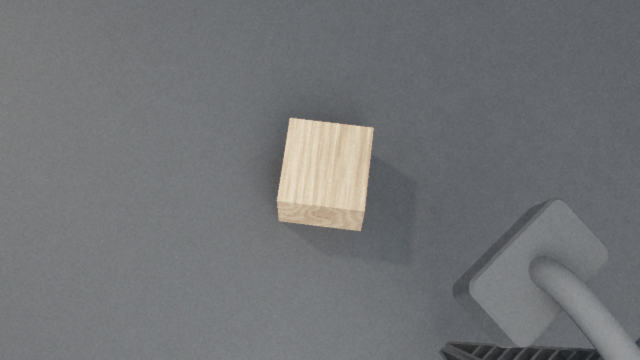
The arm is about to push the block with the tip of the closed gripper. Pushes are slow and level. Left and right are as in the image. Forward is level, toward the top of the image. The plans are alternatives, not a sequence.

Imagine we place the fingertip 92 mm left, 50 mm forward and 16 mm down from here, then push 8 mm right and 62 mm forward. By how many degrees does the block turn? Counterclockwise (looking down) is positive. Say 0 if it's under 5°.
-16

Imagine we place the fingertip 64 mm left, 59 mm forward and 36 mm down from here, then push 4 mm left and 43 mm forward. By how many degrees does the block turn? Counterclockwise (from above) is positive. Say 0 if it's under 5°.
0

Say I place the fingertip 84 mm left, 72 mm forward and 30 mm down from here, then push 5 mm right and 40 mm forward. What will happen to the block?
It slides, and turns clockwise by about 10° (seen from above).

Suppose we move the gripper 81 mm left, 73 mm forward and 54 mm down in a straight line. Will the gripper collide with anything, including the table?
Yes.

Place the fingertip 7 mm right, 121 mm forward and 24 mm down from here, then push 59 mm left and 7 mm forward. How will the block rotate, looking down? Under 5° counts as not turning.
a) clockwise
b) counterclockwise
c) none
b

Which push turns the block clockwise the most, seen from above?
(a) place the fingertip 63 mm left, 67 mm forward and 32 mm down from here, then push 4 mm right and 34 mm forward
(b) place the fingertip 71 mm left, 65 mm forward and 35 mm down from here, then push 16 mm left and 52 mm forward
(b)

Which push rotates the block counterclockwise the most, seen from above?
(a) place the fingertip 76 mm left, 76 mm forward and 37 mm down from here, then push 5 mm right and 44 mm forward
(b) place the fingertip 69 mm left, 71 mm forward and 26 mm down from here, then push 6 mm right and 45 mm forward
(b)

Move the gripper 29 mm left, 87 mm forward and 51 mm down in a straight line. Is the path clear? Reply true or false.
false
